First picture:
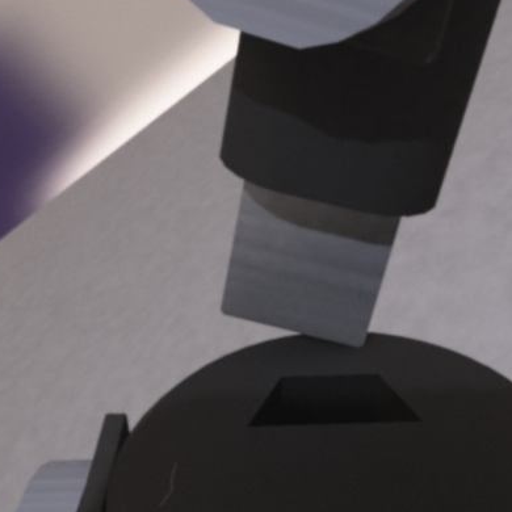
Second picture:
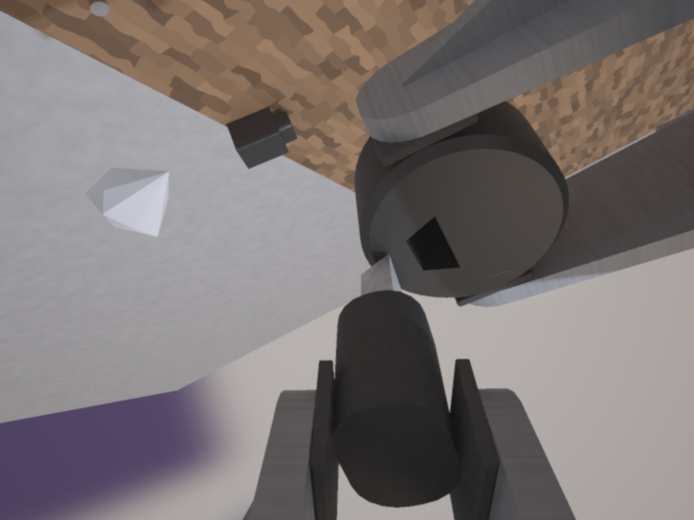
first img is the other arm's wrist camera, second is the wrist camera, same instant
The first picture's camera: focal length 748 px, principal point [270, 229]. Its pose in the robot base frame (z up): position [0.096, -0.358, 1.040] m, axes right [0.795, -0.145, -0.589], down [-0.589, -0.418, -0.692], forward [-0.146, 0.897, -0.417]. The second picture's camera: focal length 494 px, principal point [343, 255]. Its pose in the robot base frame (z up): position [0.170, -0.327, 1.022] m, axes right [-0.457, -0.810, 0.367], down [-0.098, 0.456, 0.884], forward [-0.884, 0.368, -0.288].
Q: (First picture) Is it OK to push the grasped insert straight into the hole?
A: No. Swing the grasped insert's rear end 13.0° to the left, pivoting on its tip. Turn it 8.4° anticlockwise, as seen from its rear end. Shift the grasped insert 3.2 mm to the right and 11.1 mm toward the viewer. Then slide it straight in.
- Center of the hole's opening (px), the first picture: [332, 398]
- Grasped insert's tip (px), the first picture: [294, 314]
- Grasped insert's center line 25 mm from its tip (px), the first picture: [353, 66]
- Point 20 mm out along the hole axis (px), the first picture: [330, 180]
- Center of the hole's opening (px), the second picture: [431, 249]
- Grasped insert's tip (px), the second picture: [383, 286]
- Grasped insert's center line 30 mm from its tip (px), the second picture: [393, 407]
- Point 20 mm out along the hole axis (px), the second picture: [454, 336]
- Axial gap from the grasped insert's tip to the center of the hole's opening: 1.6 mm
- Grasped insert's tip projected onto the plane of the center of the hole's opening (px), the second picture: [382, 280]
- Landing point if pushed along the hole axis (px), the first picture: [295, 327]

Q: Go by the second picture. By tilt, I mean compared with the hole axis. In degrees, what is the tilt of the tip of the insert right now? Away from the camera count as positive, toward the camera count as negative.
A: +13.0°

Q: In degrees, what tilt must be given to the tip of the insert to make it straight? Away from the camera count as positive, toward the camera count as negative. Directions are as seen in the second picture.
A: -13.0°
